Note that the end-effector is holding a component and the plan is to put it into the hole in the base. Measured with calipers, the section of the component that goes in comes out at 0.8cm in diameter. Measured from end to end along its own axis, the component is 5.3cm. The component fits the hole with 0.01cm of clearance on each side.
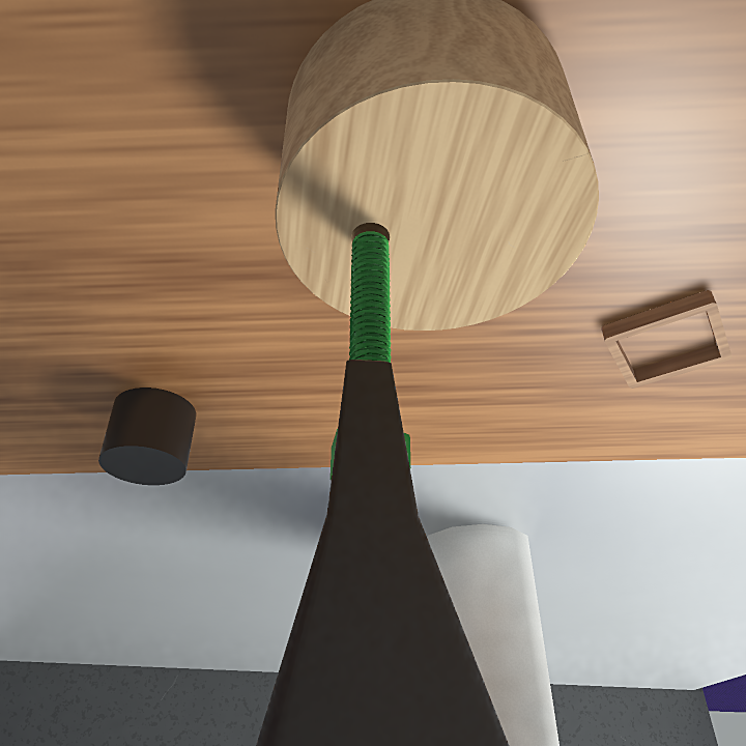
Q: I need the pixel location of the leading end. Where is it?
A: (370, 243)

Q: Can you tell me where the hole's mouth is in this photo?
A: (370, 237)

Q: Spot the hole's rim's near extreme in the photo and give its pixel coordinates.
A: (370, 222)

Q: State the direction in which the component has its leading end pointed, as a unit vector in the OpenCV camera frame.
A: [0.00, -0.84, 0.54]

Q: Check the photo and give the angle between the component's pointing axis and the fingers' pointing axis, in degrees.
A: 0.0°

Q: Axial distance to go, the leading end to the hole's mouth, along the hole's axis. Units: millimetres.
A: 1.8 mm

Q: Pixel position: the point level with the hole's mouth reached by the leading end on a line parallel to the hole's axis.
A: (370, 237)

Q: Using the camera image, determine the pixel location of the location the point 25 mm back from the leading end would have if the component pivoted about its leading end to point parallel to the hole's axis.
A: (370, 335)

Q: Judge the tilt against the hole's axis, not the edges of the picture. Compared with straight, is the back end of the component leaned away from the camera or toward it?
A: Away from the camera

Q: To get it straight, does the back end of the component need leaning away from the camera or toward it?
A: Toward the camera

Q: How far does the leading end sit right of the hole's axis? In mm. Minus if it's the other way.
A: 0.0

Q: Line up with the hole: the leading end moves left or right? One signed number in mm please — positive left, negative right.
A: 0.0

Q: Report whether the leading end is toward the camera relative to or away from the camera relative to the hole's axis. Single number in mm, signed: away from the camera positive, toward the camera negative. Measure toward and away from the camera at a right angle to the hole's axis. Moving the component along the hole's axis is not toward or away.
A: 0.1

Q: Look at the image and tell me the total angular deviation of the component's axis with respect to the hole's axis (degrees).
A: 3.0°
